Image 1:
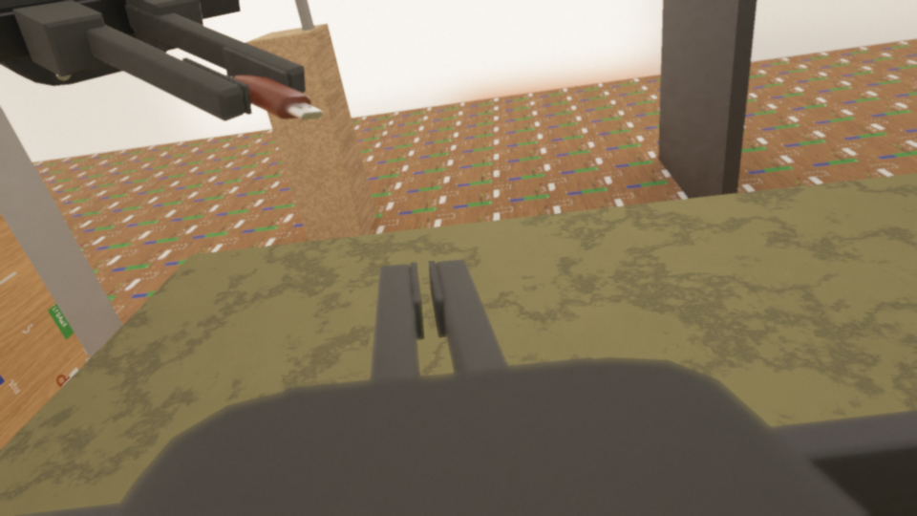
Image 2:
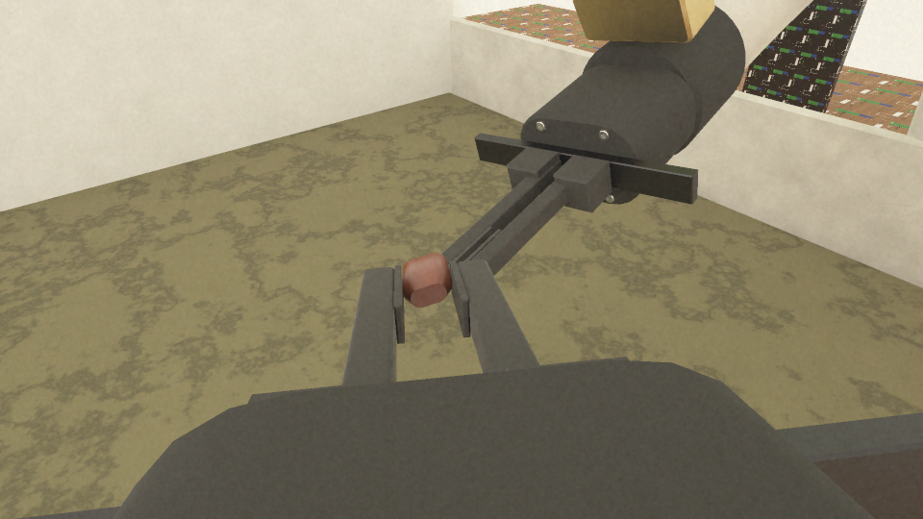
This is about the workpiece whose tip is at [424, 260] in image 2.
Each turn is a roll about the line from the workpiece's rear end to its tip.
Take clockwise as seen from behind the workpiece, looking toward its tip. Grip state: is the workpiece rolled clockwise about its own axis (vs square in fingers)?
No
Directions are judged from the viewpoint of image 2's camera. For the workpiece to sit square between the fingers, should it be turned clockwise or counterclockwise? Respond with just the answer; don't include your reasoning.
Clockwise
